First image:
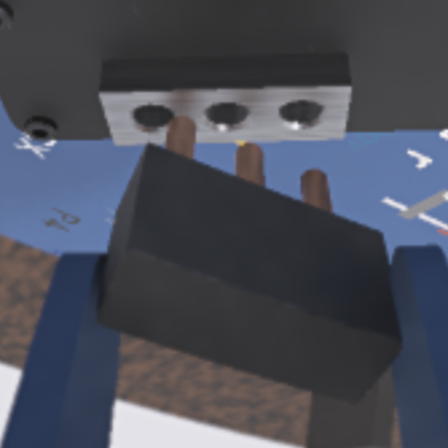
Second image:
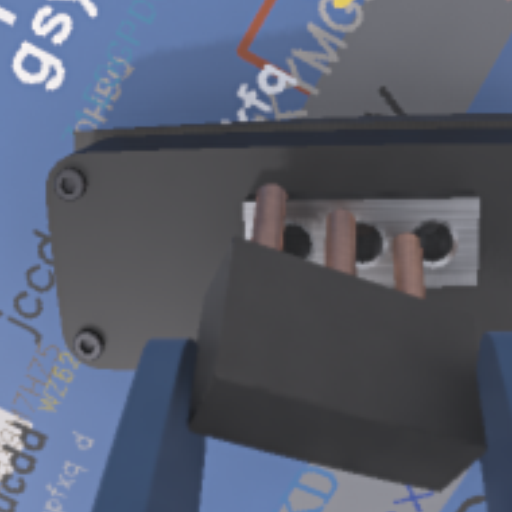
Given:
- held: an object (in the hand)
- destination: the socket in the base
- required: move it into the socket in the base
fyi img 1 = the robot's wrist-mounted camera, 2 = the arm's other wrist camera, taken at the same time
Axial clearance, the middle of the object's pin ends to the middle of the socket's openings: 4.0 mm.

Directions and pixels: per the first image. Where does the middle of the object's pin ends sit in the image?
[249, 154]
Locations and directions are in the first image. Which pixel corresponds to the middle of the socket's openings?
[226, 117]
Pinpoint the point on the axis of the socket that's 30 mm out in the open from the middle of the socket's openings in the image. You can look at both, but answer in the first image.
[228, 292]
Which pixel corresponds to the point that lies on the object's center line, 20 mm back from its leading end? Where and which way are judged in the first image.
[250, 228]
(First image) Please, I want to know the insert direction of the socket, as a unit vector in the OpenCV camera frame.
[-0.03, -0.85, 0.53]
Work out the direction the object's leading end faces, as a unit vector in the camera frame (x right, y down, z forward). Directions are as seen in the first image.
[-0.03, -0.51, 0.86]
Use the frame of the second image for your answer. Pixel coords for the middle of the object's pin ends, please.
[340, 220]
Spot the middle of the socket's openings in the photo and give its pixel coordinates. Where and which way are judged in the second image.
[362, 244]
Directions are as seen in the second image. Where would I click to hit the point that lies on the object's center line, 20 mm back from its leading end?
[340, 312]
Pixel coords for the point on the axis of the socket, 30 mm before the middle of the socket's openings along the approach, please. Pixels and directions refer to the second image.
[365, 306]
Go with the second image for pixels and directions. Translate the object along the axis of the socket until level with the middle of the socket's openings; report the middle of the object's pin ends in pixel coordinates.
[340, 214]
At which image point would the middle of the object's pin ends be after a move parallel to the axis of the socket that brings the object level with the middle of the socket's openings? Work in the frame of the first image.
[248, 134]
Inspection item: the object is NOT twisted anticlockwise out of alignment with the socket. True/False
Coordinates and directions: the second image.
True
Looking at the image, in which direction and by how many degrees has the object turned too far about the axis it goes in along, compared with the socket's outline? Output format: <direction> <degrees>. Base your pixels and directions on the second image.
clockwise 27
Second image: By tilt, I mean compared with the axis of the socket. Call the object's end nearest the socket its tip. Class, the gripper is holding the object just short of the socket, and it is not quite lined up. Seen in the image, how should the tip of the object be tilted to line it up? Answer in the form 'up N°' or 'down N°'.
down 27°
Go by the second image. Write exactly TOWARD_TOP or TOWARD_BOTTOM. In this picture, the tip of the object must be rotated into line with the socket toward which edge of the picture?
TOWARD_BOTTOM
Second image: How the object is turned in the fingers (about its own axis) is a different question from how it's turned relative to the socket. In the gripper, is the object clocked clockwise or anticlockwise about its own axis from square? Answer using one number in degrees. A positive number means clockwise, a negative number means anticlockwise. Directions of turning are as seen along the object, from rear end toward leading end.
26
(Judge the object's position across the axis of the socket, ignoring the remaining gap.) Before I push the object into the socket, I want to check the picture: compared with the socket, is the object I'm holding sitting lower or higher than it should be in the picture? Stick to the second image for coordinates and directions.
higher
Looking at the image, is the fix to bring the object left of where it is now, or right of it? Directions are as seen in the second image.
The fix is to bring it right.
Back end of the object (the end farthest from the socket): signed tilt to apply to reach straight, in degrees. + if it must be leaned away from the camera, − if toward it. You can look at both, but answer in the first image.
27°
